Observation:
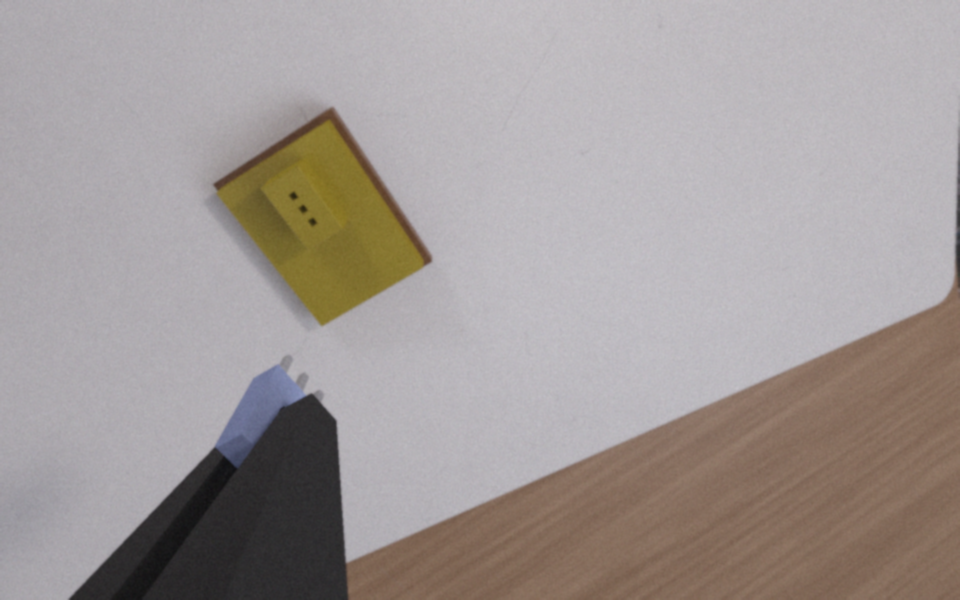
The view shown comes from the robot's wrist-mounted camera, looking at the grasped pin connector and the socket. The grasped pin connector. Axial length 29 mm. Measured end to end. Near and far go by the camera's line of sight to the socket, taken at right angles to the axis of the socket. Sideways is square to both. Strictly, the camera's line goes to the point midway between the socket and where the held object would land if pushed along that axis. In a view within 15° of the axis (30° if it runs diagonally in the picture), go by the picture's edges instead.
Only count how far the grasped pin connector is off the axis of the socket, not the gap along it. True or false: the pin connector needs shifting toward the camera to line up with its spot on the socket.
True
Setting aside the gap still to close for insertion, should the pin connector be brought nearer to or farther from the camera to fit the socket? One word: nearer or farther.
nearer
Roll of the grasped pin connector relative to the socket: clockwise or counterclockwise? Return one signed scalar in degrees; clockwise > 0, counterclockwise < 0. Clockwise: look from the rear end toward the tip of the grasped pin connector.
-2
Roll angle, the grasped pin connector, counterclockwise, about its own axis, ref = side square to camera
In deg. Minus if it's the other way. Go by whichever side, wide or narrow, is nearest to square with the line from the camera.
-32
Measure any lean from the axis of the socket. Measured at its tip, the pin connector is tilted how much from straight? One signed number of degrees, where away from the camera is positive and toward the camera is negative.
-5°
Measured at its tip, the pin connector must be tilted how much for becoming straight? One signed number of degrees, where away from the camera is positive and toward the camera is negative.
+5°
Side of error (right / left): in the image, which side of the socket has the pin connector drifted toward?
Right
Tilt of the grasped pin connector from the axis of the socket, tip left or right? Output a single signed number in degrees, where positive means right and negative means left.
3
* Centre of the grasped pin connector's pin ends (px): (304, 376)
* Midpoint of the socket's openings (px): (302, 209)
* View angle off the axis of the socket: 19°
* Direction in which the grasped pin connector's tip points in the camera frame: [0.00, -0.45, 0.89]
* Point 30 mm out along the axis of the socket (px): (284, 239)
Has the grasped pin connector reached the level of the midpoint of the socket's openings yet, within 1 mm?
No
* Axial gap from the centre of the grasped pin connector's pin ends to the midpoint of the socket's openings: 86.9 mm
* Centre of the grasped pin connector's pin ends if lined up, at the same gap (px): (226, 332)
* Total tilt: 6°
